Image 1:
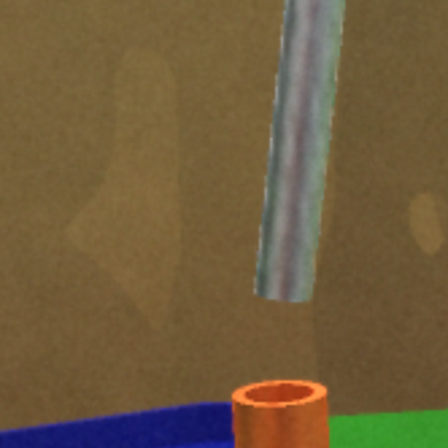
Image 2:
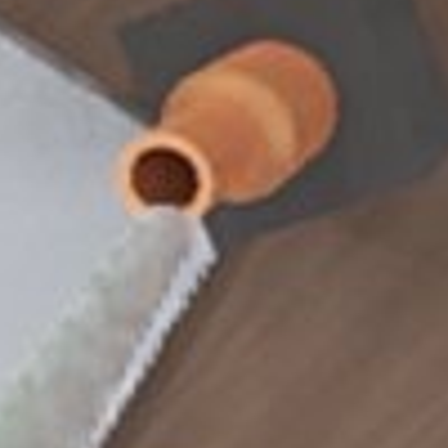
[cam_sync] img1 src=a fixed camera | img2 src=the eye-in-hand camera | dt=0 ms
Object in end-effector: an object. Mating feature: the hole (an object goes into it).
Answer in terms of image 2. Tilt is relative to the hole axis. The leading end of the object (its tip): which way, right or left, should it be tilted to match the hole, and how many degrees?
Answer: Right, 9°

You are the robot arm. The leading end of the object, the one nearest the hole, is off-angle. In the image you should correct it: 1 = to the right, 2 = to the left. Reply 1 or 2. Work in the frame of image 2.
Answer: 1

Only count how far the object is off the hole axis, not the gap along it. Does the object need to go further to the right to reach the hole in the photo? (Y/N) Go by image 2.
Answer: N

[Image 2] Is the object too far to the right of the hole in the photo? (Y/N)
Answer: Y

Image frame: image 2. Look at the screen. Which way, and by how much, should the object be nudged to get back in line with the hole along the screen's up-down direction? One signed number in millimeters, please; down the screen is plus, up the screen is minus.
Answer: -3.9 mm

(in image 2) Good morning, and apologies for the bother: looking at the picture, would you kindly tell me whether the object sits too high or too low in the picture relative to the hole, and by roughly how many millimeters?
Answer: Too low, by 3.9 mm
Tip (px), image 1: (283, 295)
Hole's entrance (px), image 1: (279, 393)
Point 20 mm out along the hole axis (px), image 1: (268, 210)
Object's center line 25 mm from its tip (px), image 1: (309, 55)
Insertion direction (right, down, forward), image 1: [0.06, 0.96, 0.27]
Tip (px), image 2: (165, 234)
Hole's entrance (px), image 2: (164, 180)
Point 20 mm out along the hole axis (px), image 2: (121, 210)
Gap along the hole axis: 11.8 mm
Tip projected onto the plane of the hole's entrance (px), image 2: (189, 215)
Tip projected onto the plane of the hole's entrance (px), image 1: (289, 403)

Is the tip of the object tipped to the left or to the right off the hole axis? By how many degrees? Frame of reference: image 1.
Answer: Left, 9°
